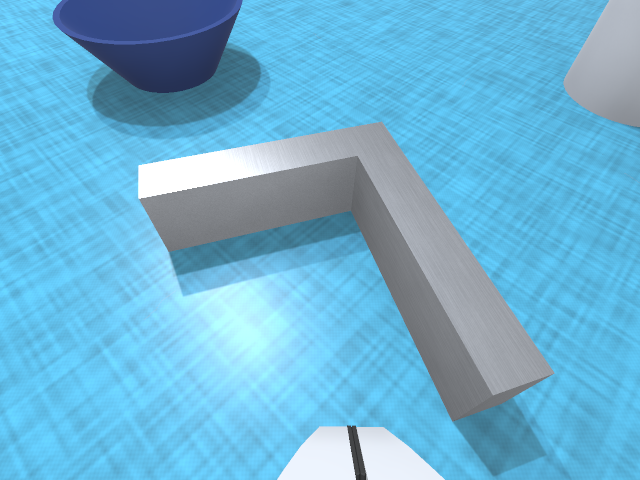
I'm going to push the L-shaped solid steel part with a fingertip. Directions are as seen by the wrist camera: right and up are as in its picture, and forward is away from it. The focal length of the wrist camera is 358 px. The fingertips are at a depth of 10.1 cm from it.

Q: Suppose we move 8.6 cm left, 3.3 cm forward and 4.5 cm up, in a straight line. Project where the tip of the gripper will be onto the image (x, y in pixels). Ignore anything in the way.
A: [111, 268]

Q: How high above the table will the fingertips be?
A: 1.0 cm

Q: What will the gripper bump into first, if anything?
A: Nothing
